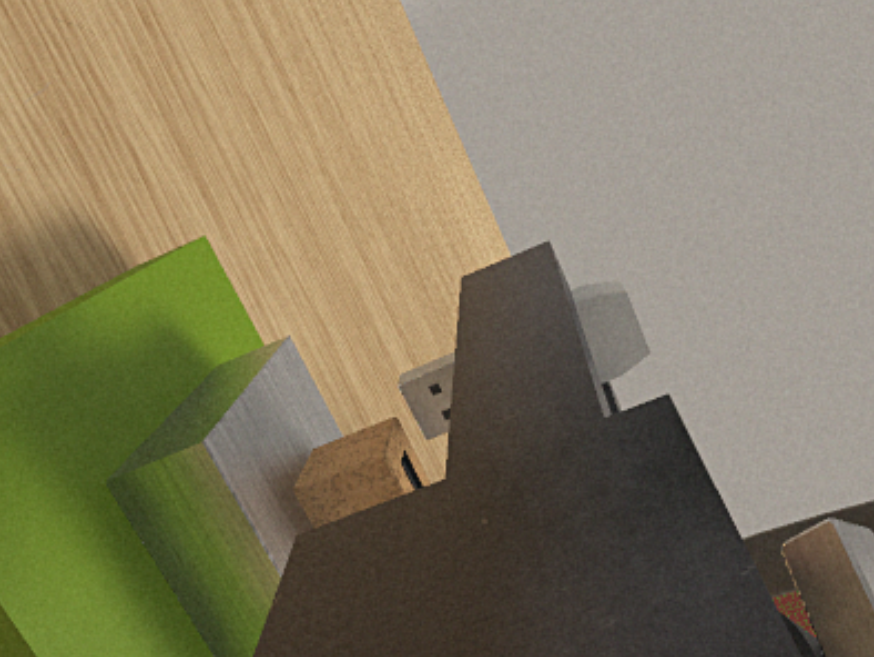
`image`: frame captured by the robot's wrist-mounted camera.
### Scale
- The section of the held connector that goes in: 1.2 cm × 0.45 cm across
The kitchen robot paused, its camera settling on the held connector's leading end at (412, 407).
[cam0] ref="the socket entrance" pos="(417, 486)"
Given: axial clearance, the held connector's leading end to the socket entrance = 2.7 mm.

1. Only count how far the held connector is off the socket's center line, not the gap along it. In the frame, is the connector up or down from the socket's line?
It's up from the line in the frame.

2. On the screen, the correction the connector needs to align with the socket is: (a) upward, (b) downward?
(b) downward

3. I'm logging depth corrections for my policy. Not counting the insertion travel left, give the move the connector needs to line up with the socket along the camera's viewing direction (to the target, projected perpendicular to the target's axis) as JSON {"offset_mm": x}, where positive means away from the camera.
{"offset_mm": -3.6}

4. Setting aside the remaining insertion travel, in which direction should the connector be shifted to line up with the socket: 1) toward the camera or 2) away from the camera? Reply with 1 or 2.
1
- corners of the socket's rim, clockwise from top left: (404, 448), (434, 507), (431, 523), (400, 463)
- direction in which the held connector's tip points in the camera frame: [-0.92, 0.39, 0.09]
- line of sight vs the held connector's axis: 76°
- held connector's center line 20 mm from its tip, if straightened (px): (516, 366)
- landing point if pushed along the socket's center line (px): (399, 413)
